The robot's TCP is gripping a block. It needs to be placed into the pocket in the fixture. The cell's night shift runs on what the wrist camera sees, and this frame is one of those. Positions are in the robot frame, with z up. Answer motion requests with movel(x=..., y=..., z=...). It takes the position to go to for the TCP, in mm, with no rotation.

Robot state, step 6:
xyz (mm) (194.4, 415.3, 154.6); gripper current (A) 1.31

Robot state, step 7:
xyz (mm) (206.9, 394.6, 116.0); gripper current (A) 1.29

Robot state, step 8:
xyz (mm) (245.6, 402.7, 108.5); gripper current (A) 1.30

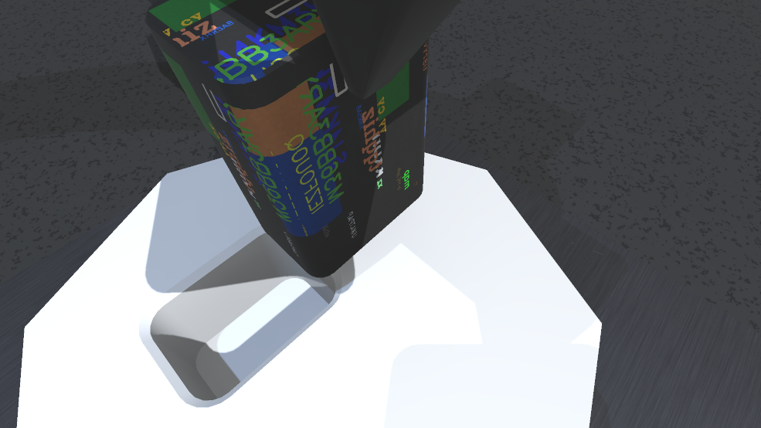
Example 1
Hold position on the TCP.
movel(x=245.6, y=402.7, z=108.5)
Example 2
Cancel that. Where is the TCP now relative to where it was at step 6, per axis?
(51.2, -12.6, -46.1)
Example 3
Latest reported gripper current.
1.30 A
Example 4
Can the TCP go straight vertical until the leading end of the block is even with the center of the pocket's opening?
movel(x=245.6, y=402.7, z=97.0)
